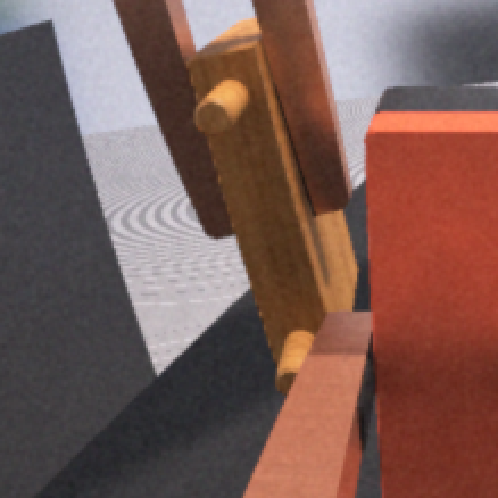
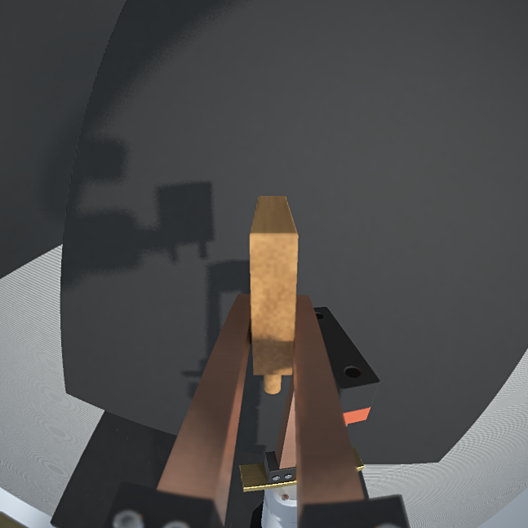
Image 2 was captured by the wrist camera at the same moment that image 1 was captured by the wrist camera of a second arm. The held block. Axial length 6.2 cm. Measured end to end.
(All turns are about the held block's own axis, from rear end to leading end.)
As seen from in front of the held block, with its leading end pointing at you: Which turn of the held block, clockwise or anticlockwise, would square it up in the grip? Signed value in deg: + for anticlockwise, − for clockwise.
2
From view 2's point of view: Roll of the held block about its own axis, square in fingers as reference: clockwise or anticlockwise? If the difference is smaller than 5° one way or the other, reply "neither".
neither
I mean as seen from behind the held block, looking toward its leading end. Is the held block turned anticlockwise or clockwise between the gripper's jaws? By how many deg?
2° anticlockwise
